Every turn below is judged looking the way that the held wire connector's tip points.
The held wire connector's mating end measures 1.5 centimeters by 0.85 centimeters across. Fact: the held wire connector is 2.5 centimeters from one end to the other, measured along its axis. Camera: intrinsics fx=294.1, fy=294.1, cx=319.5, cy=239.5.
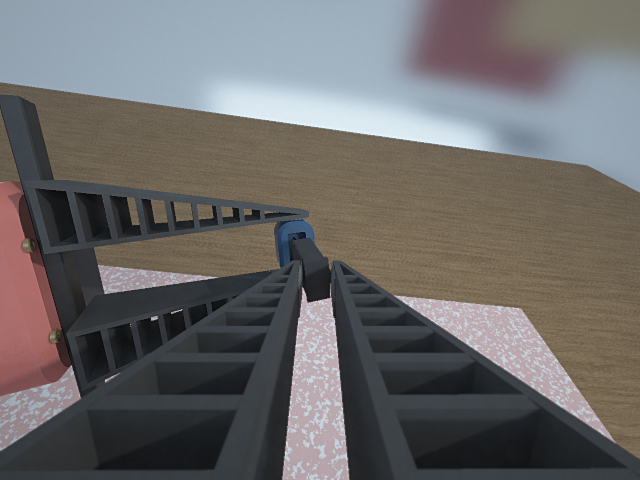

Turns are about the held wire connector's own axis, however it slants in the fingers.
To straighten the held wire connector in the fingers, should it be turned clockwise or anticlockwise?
Clockwise
